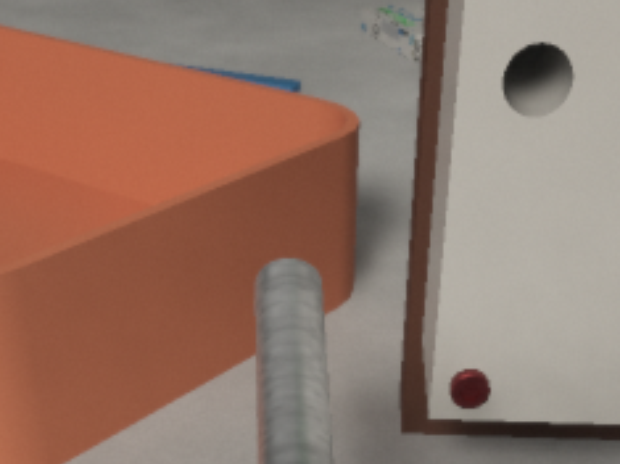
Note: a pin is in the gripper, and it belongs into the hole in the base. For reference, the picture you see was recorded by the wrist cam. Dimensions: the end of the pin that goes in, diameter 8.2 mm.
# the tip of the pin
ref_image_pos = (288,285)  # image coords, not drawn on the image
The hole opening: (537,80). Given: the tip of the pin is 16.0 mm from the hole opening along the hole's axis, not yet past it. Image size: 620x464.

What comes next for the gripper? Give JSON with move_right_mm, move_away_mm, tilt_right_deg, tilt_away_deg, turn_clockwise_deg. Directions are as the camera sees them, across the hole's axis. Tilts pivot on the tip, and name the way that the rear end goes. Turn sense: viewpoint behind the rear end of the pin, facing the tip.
{"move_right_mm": 32.4, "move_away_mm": -15.3, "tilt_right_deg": -2, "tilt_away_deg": -17, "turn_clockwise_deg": 0}

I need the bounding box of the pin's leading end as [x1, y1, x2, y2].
[255, 258, 321, 311]

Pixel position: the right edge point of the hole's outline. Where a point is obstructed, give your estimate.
(573,75)

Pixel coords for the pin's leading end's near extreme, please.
(283,258)

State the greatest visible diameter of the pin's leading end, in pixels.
67 px

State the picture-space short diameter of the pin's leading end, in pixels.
53 px

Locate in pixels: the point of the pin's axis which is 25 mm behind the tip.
(294,437)

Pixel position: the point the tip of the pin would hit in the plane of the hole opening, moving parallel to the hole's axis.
(295,236)

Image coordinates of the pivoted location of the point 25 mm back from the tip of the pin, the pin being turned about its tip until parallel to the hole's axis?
(275,383)

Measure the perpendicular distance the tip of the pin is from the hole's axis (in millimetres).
35.8 mm
